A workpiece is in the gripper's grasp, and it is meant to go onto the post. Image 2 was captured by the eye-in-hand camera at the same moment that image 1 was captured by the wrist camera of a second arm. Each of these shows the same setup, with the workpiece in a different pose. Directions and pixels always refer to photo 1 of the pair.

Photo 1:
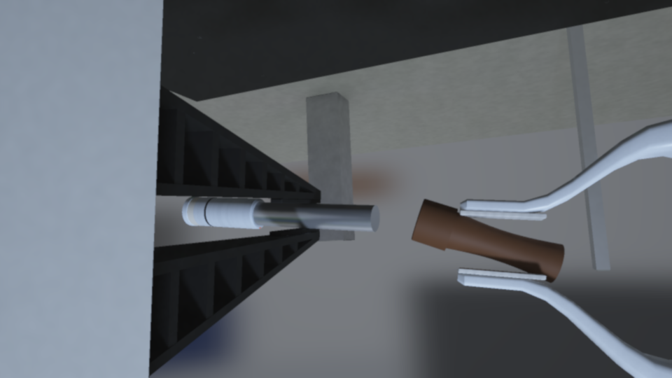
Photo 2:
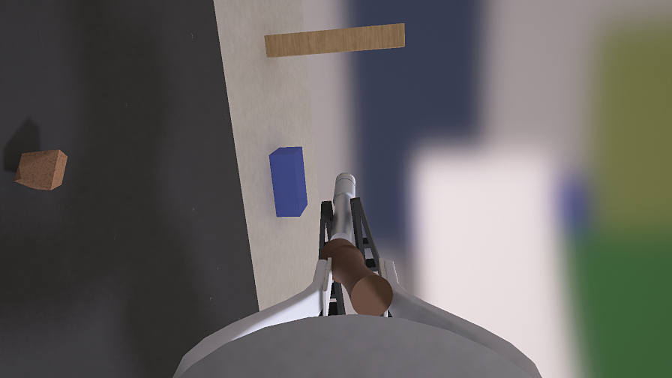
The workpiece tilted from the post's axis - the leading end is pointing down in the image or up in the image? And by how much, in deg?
Up, 16 degrees

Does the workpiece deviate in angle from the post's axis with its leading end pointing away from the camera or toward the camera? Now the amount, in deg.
Toward, 13 degrees

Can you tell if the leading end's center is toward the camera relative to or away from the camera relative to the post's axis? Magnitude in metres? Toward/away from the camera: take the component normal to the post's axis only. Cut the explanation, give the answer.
Away, 0.0013 m
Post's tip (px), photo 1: (375, 218)
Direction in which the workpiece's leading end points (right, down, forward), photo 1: [-0.93, -0.30, 0.22]

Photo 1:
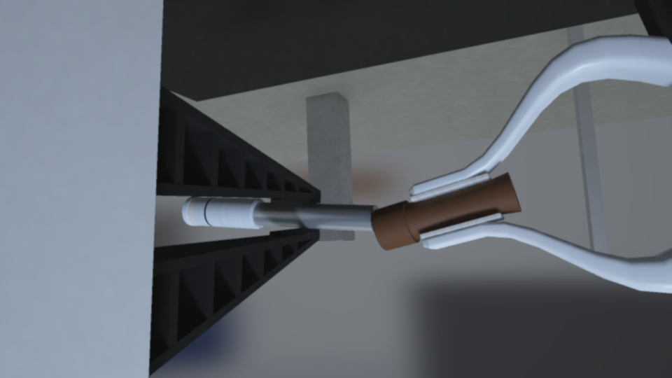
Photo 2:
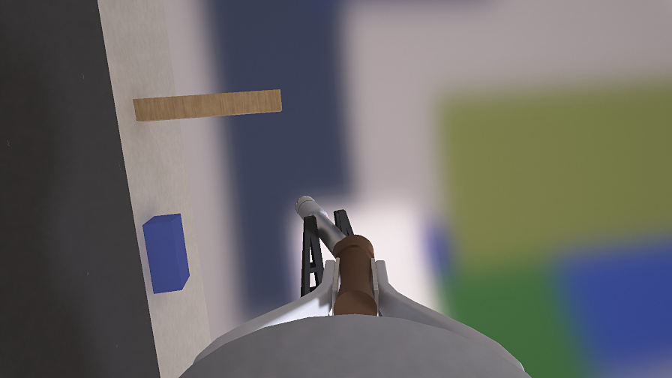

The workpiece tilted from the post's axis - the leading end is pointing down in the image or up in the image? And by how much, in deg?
Down, 18 degrees

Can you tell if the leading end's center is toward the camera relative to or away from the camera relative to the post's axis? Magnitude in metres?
Toward, 0.0002 m
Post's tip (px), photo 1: (375, 218)
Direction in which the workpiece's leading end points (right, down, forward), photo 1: [-0.87, 0.30, 0.39]
